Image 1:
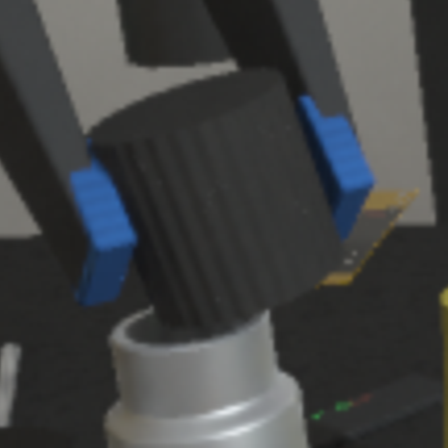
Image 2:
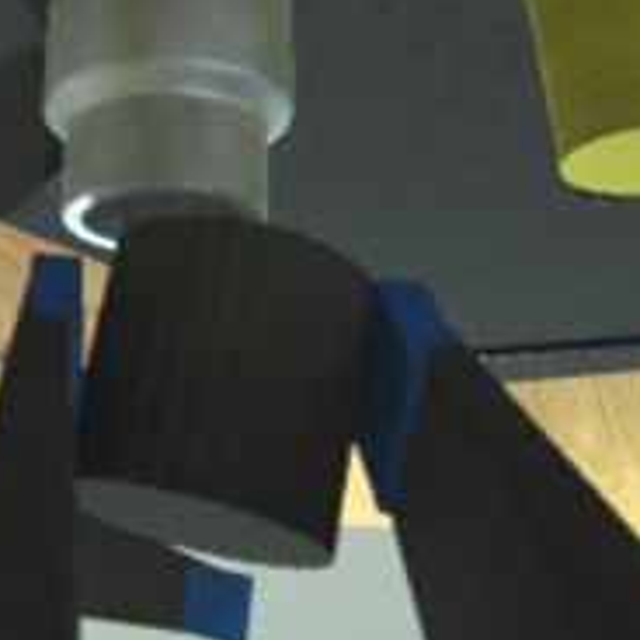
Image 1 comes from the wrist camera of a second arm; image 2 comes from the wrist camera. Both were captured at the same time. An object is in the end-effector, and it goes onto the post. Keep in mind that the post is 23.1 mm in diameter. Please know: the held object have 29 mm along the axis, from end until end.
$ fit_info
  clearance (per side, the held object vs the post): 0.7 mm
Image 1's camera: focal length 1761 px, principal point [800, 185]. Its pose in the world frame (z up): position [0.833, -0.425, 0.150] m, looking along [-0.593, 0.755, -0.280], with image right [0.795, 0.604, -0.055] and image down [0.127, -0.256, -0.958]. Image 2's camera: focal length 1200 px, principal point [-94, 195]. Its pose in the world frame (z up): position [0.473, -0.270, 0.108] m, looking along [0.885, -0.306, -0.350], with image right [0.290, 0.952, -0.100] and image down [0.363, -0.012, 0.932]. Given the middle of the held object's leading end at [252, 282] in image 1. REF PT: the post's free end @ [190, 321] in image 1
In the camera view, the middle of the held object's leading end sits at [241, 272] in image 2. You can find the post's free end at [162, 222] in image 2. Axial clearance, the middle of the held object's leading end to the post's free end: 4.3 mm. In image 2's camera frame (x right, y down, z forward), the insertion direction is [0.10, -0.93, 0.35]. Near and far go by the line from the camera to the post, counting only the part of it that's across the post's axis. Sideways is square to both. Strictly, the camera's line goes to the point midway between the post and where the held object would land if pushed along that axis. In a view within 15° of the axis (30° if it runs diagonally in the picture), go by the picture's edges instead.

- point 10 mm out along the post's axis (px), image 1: [179, 258]
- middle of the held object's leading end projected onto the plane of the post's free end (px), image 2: [241, 236]
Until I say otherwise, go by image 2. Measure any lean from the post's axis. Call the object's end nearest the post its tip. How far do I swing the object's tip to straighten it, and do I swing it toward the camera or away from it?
4°, toward the camera
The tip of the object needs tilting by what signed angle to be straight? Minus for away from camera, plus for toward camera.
+4°
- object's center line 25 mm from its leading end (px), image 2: [197, 486]
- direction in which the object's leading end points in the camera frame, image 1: [0.23, 0.91, 0.35]
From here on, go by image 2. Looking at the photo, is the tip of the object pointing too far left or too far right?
It's pointing too far right.
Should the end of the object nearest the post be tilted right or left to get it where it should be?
left
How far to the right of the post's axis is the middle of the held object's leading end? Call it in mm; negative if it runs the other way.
9
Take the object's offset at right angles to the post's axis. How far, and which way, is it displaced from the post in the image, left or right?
9 mm right
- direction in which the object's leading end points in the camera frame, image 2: [0.29, -0.88, 0.37]
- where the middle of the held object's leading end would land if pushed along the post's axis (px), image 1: [256, 309]
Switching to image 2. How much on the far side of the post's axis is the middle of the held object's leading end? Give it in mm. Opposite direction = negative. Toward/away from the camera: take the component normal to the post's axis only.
4
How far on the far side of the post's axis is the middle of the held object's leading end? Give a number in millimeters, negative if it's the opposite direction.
4
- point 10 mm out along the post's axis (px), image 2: [160, 307]
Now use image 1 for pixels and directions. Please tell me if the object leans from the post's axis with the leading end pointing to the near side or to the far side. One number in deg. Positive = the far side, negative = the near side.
1
